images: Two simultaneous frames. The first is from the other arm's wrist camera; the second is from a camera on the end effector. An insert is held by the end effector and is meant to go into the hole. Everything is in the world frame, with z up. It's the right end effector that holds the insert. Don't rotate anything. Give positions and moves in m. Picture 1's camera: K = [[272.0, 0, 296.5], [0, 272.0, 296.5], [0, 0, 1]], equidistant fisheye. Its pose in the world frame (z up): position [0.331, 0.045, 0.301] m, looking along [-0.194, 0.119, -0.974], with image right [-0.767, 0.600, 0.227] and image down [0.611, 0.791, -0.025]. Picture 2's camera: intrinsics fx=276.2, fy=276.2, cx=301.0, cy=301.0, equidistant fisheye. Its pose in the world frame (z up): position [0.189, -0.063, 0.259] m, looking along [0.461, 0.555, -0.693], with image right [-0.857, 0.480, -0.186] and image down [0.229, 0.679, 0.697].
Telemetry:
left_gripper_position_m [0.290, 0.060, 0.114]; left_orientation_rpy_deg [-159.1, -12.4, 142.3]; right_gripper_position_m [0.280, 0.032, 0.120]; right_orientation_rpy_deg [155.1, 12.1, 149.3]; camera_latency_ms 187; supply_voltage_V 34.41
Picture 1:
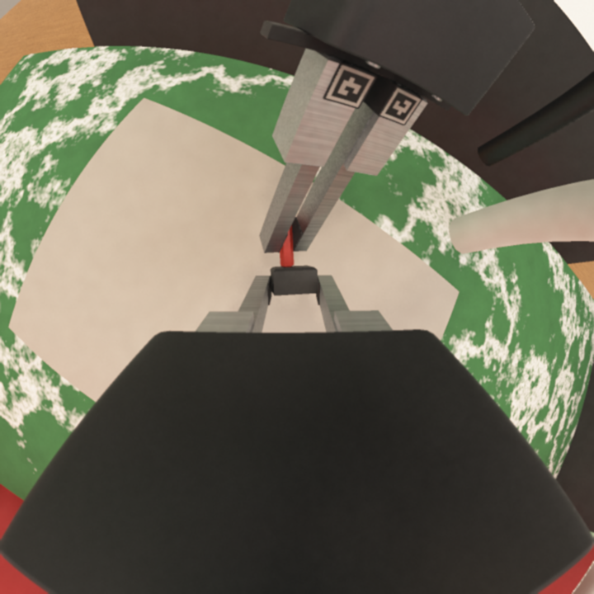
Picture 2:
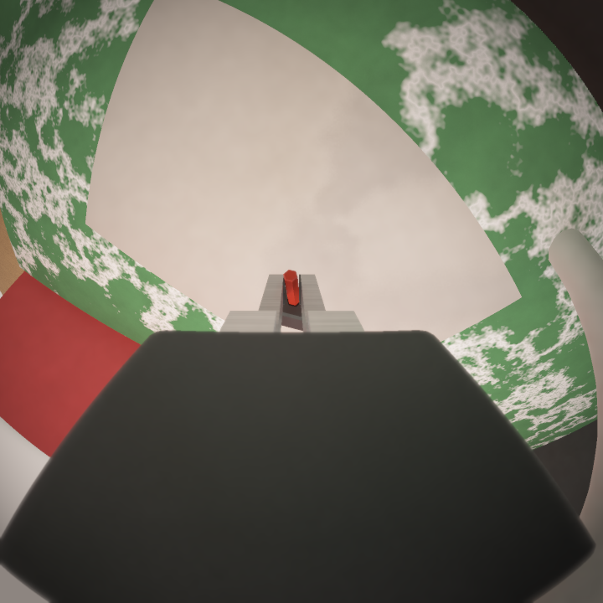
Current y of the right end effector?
0.032 m
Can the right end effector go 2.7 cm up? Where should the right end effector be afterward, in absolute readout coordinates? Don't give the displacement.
[0.280, 0.032, 0.147]
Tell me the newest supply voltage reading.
34.41 V
